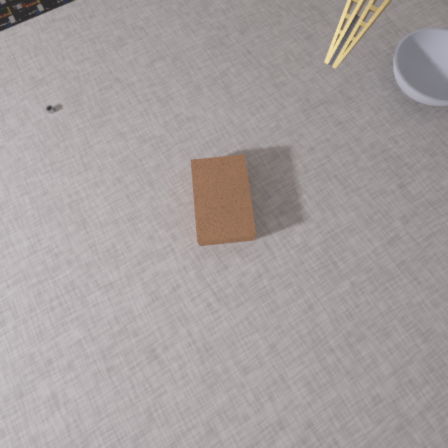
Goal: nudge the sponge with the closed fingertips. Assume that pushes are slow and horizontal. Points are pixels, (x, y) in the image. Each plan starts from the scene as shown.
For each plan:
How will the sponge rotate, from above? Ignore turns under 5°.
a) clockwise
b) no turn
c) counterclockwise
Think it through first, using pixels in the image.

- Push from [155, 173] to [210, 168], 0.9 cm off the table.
Center of mass: [222, 200]
Looking along the push, its line passes 4.4 cm left of the center of mass.
Pushing on the left turns it clockwise.
Answer: a

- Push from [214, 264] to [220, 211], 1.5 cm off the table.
Center of mass: [222, 200]
The line of the push goes through the center of mass.
That leaves almost no lever to turn it.
Answer: b

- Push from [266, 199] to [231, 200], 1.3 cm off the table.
Center of mass: [222, 200]
The line of the push goes through the center of mass.
That leaves almost no lever to turn it.
Answer: b
